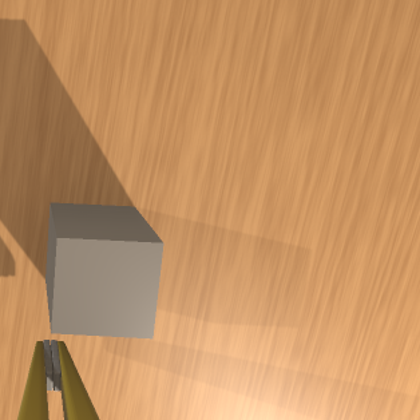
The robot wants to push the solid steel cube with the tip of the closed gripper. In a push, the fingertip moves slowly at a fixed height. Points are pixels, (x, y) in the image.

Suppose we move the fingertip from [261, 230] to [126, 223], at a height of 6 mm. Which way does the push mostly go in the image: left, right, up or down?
left

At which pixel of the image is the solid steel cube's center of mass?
[96, 264]

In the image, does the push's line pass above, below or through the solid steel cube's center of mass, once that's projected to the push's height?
Above it

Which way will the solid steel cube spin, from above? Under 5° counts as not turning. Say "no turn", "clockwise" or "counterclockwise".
counterclockwise
